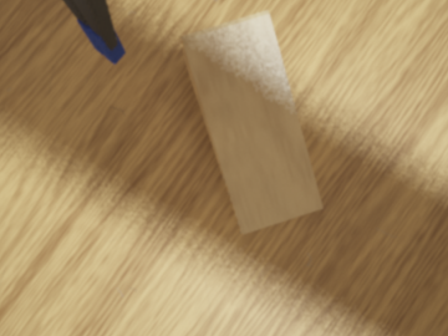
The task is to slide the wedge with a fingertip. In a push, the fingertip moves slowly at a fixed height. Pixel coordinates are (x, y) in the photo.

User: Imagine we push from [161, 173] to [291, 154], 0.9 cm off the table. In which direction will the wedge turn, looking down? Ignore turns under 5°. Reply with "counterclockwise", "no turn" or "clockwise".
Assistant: counterclockwise
